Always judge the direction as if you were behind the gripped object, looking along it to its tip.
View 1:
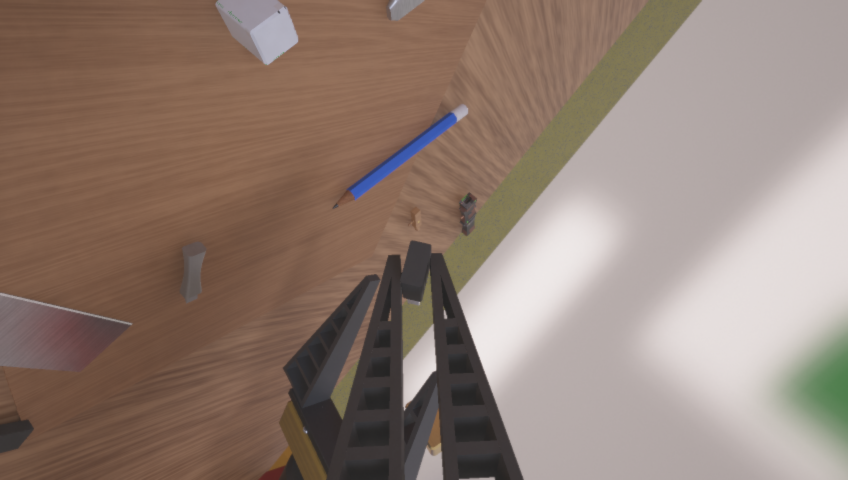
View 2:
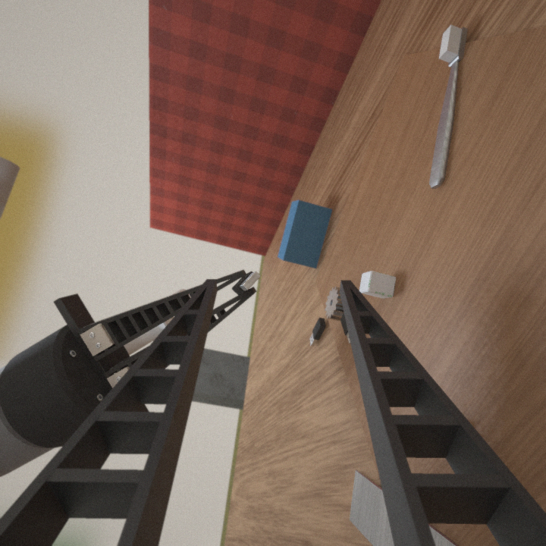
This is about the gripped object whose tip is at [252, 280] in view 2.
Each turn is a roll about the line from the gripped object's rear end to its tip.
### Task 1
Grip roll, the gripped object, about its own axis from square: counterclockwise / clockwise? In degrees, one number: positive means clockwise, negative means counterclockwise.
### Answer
16
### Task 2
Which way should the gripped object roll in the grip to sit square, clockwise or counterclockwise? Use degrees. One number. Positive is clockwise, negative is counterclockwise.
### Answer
-16
